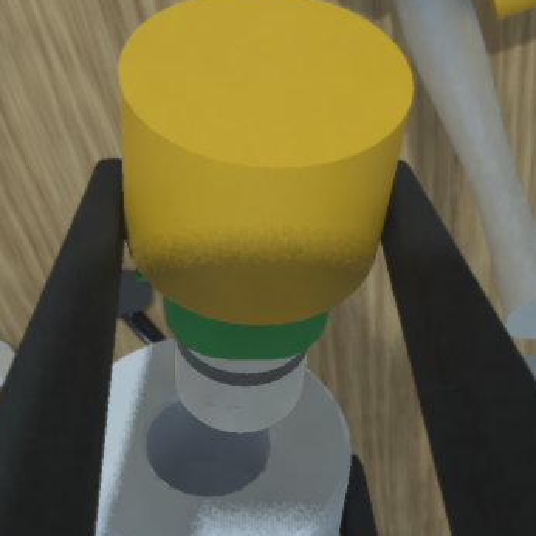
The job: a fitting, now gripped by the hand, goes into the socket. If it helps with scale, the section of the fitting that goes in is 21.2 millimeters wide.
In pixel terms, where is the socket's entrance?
[208, 440]
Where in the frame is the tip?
[238, 380]
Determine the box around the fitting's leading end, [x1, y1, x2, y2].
[177, 332, 298, 432]
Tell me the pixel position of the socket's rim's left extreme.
[145, 437]
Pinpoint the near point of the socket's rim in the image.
[205, 493]
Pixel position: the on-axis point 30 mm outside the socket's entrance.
[211, 320]
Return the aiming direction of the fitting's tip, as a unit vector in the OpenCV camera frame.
[-0.05, 0.71, 0.70]
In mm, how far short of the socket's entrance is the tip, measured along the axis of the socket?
17.3 mm
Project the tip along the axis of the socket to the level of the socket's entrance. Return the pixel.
[234, 446]
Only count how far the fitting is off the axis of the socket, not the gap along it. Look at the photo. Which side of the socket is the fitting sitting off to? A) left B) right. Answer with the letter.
B
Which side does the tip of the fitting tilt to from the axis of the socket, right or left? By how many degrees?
left, 1 degree
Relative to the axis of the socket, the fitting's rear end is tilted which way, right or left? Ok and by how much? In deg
right, 1 degree
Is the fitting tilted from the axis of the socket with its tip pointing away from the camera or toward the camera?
away
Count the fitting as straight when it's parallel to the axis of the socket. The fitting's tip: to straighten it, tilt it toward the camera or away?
Toward, by 6°.
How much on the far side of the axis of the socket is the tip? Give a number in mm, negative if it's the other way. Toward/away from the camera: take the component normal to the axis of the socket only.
-1.1
